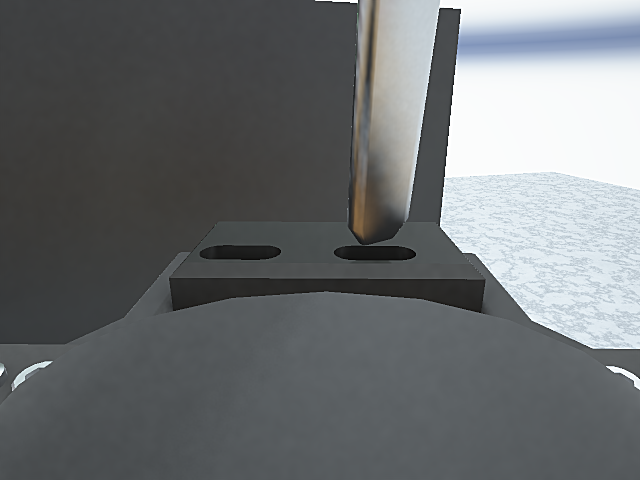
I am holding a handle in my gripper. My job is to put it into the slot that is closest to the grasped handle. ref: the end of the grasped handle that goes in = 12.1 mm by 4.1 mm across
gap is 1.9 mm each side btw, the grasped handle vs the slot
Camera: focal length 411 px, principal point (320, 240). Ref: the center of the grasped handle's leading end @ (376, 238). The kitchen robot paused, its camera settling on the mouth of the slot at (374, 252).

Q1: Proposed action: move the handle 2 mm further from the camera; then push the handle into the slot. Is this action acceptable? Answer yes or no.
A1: No. Swing the handle's rear end 2° to the left and 16° further from the camera, pivoting on its leading end. Roll it 24° clockwise, as seen from its rear end. Then make that move, and slide it straight in.
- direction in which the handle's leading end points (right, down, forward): [0.00, 0.82, 0.57]
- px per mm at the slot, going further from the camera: 1.8
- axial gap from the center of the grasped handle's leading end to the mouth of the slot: 4 mm
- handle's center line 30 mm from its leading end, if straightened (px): (384, 64)
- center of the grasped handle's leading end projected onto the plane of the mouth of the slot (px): (375, 256)
